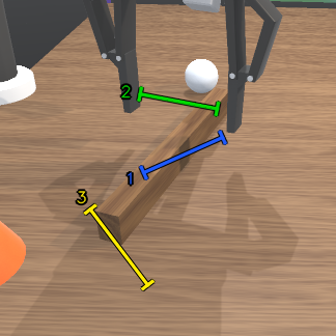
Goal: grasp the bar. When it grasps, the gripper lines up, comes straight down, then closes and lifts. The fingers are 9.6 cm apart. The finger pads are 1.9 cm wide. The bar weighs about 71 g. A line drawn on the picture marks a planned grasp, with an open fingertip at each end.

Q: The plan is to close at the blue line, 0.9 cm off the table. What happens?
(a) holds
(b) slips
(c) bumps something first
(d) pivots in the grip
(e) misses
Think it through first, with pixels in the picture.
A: Open fingertips: (143, 172) and (222, 137)
Way in: a finger hits the bar at (142, 163).
Answer: c
